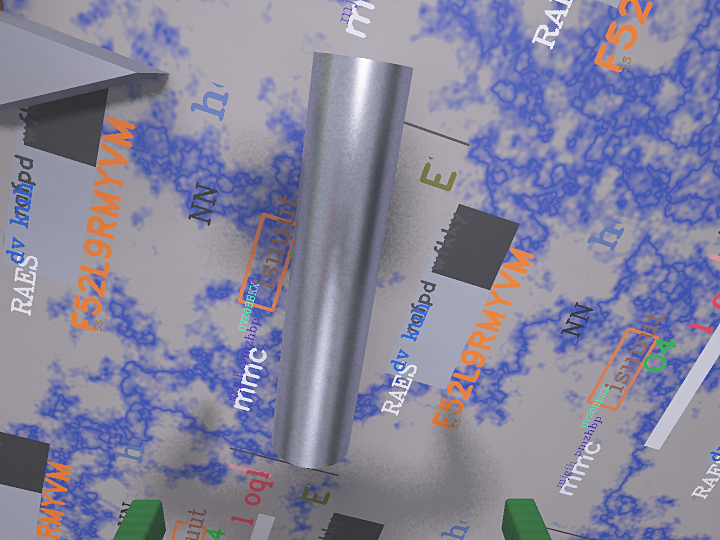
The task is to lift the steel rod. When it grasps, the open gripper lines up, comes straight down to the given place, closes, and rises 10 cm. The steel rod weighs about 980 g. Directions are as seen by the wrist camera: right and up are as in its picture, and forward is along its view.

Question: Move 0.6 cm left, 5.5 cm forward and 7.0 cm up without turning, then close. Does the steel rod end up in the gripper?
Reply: Yes

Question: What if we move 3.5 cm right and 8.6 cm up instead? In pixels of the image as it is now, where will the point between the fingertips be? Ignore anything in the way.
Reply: [460, 202]
